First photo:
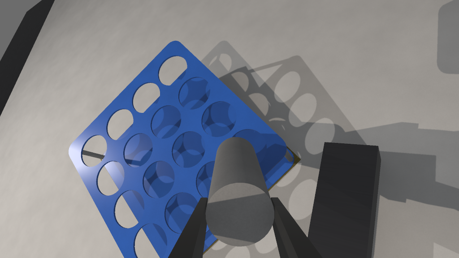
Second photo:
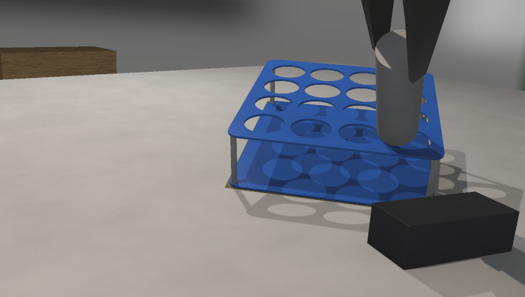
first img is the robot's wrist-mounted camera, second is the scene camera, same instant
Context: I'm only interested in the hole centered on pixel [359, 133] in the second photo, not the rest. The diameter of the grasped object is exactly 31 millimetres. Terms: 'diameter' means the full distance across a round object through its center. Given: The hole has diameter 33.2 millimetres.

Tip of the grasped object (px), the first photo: (235, 156)
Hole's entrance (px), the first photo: (213, 180)
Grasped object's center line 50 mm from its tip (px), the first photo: (237, 178)
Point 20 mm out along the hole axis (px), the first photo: (203, 177)
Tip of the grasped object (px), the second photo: (397, 128)
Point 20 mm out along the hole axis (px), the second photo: (361, 110)
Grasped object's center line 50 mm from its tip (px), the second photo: (398, 91)
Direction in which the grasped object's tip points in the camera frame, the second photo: [0.19, 0.47, 0.86]
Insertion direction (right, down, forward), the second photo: [-0.01, 0.86, 0.50]
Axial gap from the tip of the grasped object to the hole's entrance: 8.6 mm
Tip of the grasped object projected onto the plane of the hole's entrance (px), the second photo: (395, 137)
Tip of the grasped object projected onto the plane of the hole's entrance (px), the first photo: (239, 158)

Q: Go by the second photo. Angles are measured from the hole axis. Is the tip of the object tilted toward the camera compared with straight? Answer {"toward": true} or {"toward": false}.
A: {"toward": false}

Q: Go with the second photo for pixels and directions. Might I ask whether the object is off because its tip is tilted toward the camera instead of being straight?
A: No

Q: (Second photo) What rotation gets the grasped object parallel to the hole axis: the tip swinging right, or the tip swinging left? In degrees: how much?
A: Left, 4.0 degrees
